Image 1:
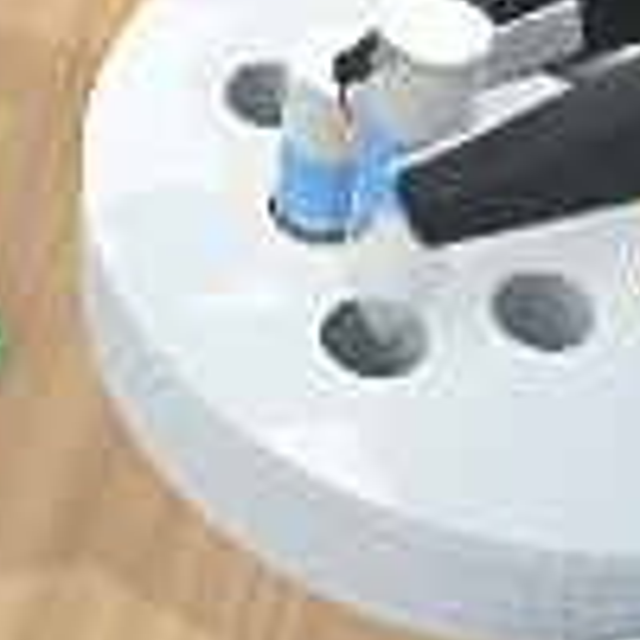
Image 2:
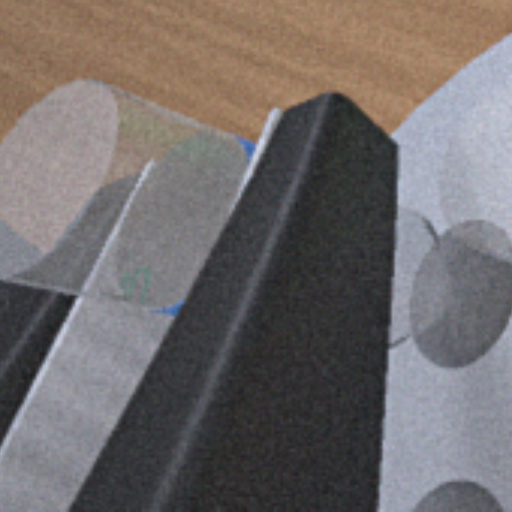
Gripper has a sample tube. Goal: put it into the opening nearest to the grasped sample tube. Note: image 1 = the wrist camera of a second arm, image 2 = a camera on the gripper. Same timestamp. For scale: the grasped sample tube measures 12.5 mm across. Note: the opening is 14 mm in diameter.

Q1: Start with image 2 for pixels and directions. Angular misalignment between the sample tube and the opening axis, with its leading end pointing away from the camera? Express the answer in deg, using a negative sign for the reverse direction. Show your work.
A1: If it were straight, the sample tube would be seen about 39° from end-on
It's seen about 36° from end-on
Its tail end leans 39 - 36 = 3° toward the camera, so its leading end points away from the camera
=> 3
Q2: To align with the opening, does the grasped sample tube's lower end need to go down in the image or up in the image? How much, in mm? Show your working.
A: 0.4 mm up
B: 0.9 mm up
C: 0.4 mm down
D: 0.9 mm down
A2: Leading end at (451, 297), opening at (462, 290)
Gap along the axis ≈ 1.5 mm
Pushed straight in, it lands at (460, 300)
Its miss has a component of 9.9 px down in the image
Scale that way ≈ 11.08 px/mm
Offset = 9.9 / 11.08 = 0.9 mm
=> B
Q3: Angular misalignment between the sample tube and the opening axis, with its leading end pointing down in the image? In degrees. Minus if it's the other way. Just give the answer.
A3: -1
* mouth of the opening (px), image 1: (374, 336)
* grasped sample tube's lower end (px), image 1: (383, 330)
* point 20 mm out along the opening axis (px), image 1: (392, 226)
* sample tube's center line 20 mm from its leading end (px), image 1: (404, 212)
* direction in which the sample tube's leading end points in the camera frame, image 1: [-0.05, 0.58, 0.82]
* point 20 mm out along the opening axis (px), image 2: (331, 245)
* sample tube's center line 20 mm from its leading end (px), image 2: (323, 258)
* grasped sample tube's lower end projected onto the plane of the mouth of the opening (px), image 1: (381, 337)
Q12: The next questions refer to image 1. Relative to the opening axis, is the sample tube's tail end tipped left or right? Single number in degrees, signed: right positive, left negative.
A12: 0
